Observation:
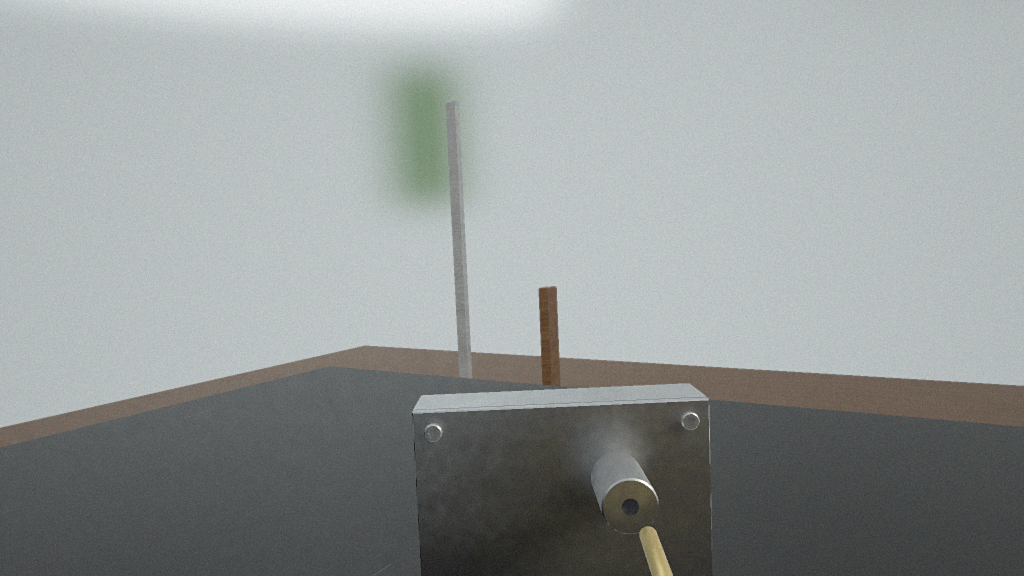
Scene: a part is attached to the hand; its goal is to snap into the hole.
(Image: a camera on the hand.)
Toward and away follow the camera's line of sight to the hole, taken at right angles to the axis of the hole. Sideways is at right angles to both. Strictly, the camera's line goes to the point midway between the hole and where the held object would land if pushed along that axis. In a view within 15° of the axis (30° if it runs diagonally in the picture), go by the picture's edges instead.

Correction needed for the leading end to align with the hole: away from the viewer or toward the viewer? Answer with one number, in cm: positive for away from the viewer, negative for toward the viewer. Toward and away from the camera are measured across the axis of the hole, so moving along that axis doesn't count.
-0.4
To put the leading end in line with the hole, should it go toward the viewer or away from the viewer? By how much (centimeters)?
0.4 cm toward
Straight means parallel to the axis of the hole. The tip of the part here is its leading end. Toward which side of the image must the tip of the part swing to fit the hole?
Left
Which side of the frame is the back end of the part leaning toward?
Left
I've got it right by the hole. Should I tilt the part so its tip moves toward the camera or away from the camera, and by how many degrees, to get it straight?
Tip toward the camera, 2°
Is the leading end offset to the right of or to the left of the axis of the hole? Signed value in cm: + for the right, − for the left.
+0.1
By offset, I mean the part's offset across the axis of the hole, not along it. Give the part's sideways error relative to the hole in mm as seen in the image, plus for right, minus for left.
+1 mm
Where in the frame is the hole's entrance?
[630, 506]
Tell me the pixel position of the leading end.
[647, 534]
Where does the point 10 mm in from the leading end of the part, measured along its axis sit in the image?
[655, 555]
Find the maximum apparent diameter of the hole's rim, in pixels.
18
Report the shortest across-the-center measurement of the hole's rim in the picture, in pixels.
17
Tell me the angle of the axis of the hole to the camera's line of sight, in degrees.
25
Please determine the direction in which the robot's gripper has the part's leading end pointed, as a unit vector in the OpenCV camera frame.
[0.06, -0.06, 1.00]
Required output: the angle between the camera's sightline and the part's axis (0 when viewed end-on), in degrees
26
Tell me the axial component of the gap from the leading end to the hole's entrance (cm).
0.8
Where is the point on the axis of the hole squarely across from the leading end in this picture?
[637, 521]
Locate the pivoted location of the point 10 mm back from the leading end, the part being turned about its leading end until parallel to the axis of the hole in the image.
[658, 555]
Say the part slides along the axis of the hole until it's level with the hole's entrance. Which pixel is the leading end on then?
[640, 519]
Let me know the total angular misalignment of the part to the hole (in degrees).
4
